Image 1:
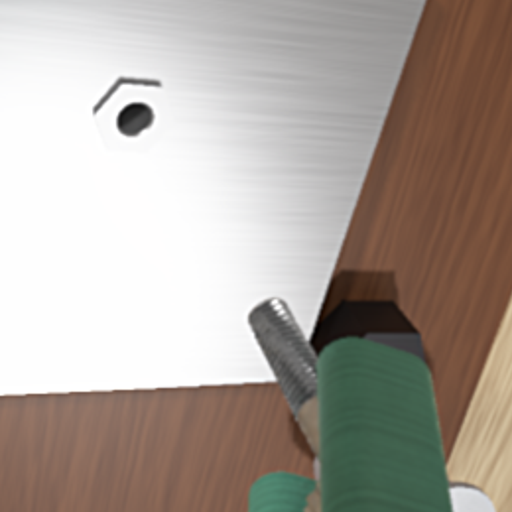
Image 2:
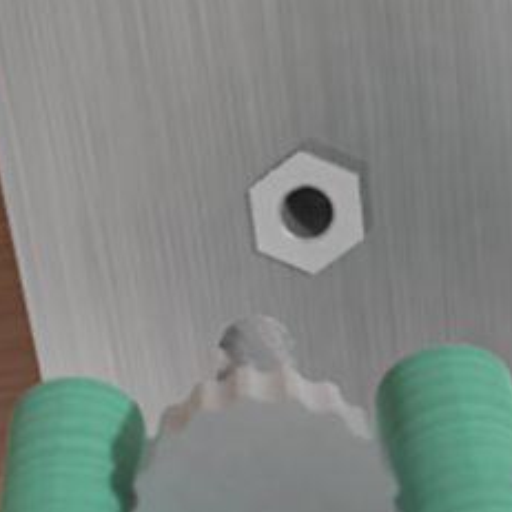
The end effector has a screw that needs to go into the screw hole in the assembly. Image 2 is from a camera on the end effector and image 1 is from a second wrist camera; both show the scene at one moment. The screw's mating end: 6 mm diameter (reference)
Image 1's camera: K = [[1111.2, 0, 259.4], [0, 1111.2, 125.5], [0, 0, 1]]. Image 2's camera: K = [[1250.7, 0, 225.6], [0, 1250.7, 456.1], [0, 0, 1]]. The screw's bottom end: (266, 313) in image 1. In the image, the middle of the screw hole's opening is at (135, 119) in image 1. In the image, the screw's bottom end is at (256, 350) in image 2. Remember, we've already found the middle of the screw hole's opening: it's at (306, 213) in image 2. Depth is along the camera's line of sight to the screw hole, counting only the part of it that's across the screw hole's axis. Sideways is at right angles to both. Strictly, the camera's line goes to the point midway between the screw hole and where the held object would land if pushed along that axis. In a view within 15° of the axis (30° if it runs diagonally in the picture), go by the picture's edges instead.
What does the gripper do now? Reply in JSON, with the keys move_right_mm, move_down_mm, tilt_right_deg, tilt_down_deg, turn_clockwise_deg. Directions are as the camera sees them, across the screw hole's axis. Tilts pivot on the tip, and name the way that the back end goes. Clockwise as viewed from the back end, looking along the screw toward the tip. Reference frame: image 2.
{"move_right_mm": 0.1, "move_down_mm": 1.1, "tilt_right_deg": -7, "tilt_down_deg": 3, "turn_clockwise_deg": 0}
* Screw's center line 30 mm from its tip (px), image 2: (263, 497)
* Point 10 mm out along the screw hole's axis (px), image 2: (300, 232)
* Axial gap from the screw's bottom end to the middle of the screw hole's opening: 56 mm
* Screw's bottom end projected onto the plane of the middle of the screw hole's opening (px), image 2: (306, 204)
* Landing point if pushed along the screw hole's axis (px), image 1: (141, 120)
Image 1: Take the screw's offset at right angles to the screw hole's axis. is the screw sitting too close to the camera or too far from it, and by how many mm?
too far from the camera, 1 mm
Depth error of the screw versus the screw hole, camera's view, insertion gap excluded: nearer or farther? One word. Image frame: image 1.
farther
